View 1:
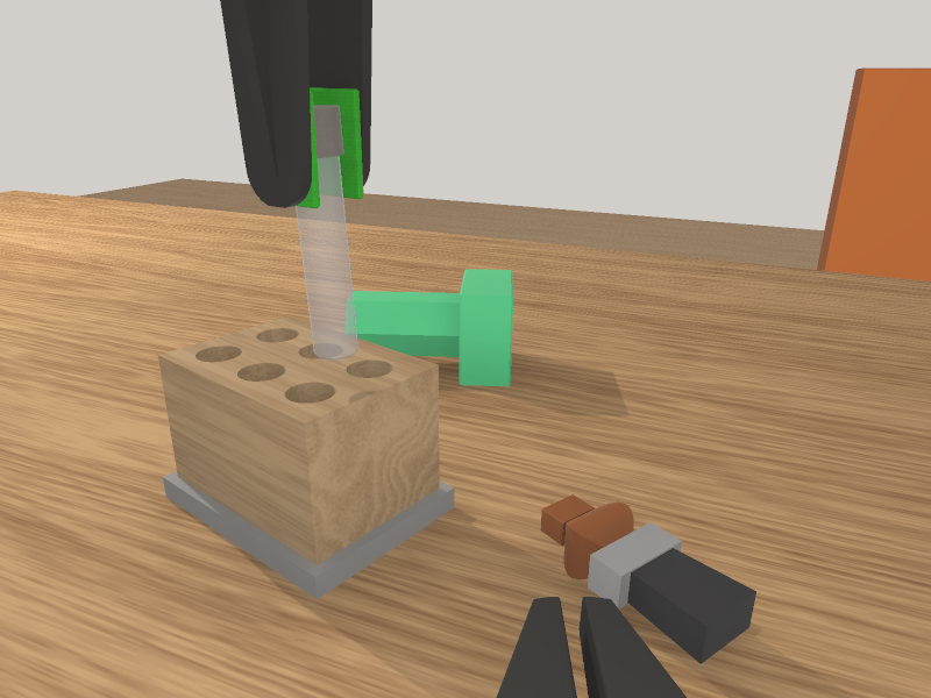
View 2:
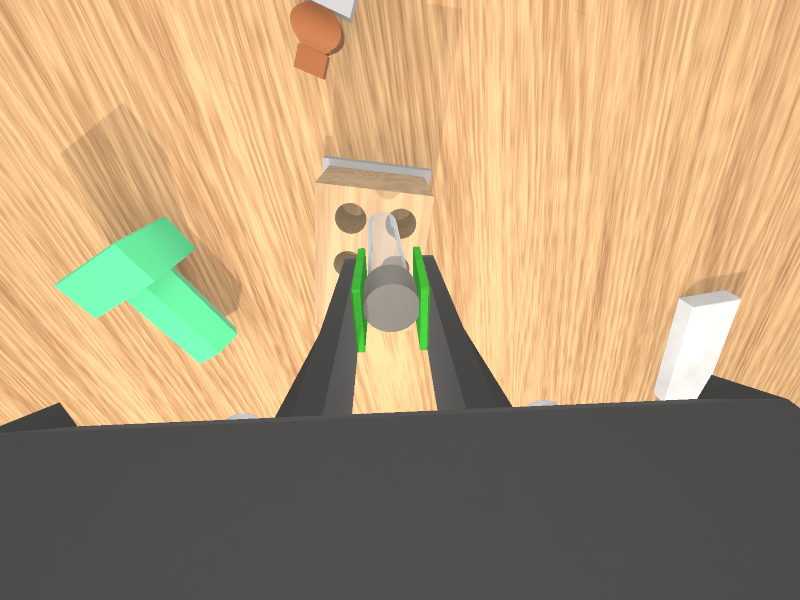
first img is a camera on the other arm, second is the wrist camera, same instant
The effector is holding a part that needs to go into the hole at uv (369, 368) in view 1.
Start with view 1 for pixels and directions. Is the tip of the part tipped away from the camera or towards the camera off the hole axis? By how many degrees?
1.1° away

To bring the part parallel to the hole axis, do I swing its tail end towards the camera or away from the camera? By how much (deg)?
1.1° away

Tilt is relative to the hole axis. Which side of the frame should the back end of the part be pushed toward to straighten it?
Right

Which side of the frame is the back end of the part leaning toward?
Left

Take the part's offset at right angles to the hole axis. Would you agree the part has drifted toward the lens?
Yes
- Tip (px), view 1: (336, 352)
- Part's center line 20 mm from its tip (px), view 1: (329, 291)
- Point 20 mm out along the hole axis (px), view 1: (367, 311)
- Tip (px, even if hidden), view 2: (382, 224)
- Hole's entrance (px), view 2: (350, 218)
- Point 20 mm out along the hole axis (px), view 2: (346, 232)
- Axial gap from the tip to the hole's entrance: 11.0 mm
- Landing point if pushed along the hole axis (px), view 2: (382, 217)
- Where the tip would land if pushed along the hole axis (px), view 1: (338, 384)
